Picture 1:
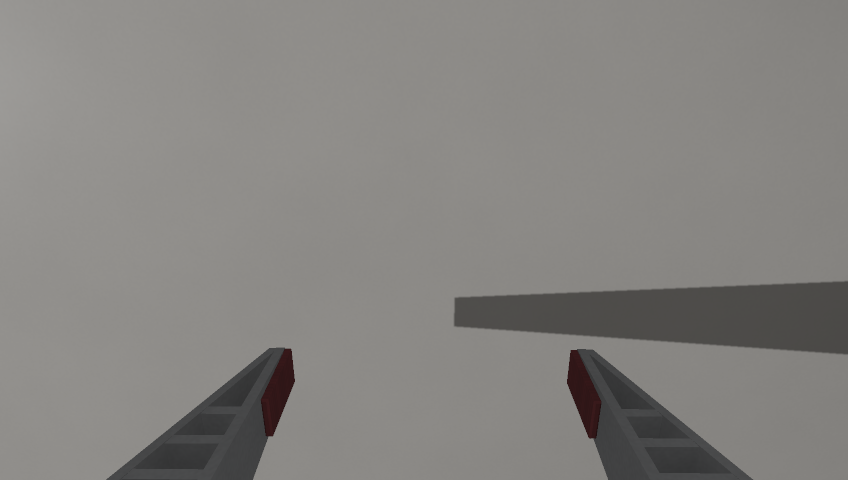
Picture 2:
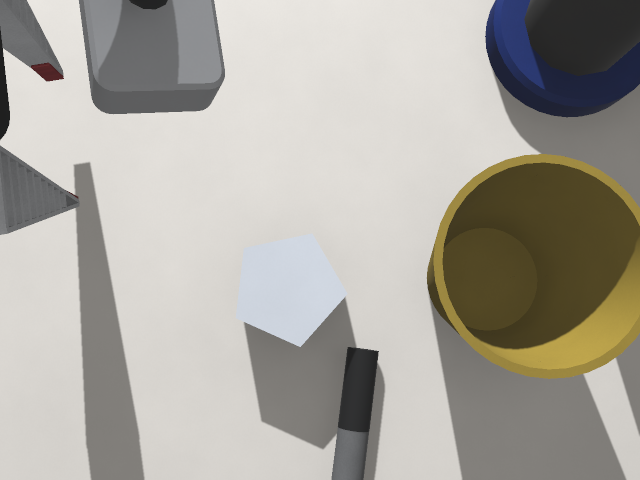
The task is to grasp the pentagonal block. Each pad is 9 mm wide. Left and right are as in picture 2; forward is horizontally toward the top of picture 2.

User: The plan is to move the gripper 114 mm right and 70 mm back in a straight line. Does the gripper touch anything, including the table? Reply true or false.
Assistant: true
